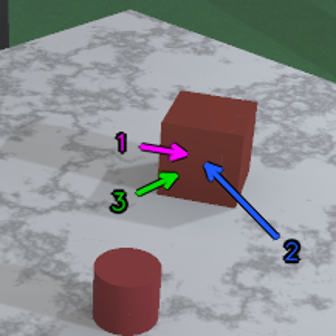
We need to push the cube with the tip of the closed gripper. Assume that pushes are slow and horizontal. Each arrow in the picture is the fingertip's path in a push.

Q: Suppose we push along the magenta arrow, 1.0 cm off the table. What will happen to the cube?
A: It slides, and turns clockwise by about 20° (seen from above).
